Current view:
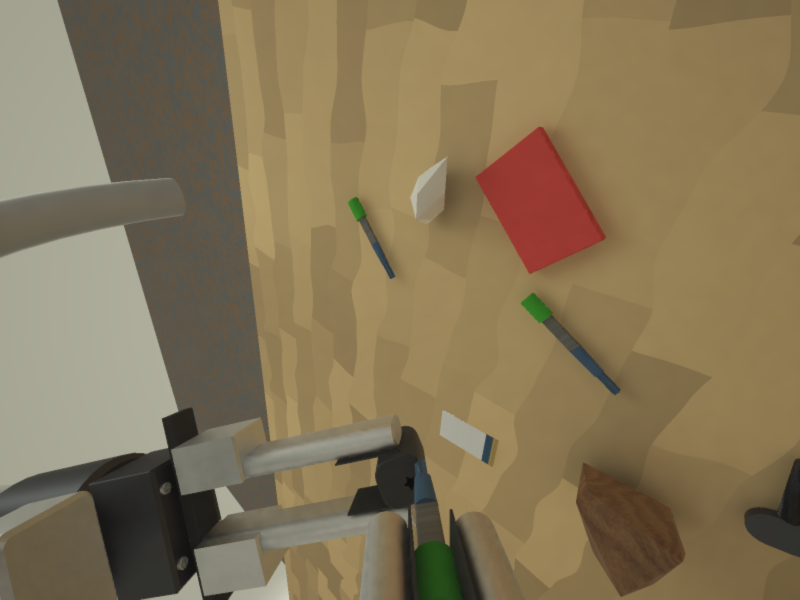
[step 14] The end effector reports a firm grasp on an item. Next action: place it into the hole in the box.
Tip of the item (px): (420, 463)
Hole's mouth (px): (411, 482)
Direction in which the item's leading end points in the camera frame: [0.03, 0.04, 1.00]
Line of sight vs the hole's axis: 26 deg

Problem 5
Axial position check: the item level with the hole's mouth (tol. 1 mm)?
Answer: Yes
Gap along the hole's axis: 0.2 mm
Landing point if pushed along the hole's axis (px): (420, 462)
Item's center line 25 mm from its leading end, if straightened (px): (424, 495)

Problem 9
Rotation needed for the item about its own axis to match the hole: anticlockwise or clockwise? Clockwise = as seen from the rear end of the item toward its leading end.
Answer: Anticlockwise

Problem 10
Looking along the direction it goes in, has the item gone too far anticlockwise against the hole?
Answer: No

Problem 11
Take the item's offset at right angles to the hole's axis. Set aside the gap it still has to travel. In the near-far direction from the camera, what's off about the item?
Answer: It's too near the camera.

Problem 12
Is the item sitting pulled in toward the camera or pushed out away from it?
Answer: Pulled in toward the camera, 7.7 mm.
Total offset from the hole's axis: 9.0 mm
